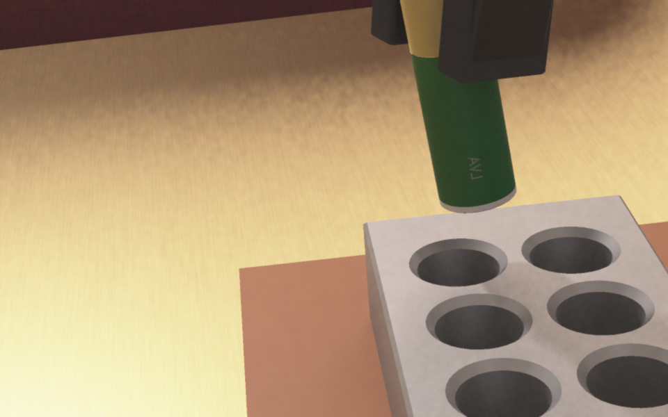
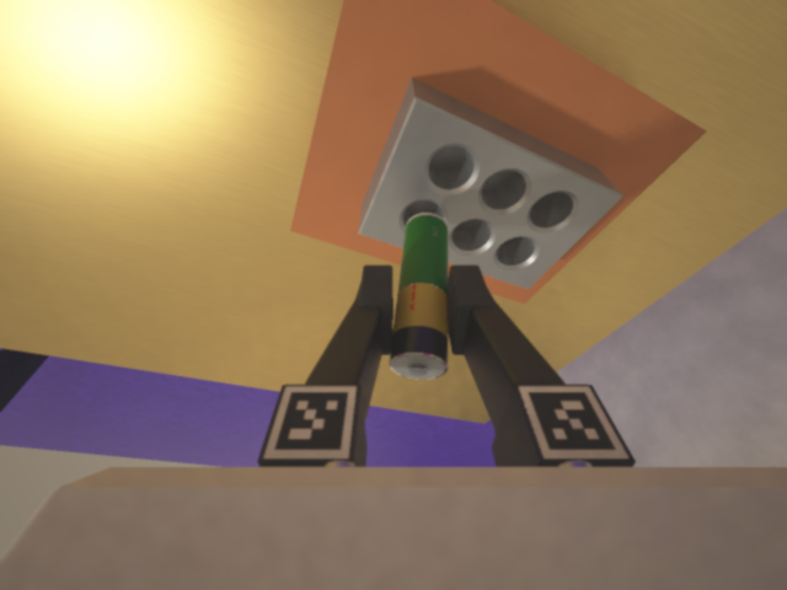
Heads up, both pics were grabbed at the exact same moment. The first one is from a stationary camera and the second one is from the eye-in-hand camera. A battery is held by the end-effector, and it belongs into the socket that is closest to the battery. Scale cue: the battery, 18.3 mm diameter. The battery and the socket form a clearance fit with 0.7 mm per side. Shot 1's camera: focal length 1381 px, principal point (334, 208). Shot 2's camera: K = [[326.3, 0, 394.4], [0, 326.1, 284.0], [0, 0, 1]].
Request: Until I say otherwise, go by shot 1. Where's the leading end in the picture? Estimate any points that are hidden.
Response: (478, 196)
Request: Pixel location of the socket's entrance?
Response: (458, 261)
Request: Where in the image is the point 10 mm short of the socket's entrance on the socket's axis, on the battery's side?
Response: (456, 224)
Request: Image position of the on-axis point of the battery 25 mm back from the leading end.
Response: (460, 98)
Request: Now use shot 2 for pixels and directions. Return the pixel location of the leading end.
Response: (426, 228)
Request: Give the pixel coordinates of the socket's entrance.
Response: (423, 220)
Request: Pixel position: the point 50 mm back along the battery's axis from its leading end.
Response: (420, 326)
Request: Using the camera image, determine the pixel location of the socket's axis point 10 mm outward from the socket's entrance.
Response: (424, 233)
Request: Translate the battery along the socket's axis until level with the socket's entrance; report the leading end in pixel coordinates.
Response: (424, 209)
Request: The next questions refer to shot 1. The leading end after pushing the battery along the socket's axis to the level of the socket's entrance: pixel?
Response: (480, 254)
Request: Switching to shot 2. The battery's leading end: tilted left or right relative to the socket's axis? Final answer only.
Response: Right
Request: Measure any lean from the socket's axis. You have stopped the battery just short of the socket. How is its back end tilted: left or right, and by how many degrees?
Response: Left, 7°
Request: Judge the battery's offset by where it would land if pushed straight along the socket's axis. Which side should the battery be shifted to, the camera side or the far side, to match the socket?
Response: The far side, 6.1 mm.
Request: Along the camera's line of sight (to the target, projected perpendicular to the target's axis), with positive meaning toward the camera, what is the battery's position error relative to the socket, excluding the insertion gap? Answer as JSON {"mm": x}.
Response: {"mm": 6.1}
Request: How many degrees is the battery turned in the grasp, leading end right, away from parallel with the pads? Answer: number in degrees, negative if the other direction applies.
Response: 6
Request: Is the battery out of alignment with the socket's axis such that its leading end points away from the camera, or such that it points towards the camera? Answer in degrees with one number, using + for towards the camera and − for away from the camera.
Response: 4
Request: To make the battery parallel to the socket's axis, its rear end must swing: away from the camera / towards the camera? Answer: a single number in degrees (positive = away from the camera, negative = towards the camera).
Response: -4
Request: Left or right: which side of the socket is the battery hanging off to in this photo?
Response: right
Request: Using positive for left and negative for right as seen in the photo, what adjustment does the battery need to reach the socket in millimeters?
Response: +1.0 mm
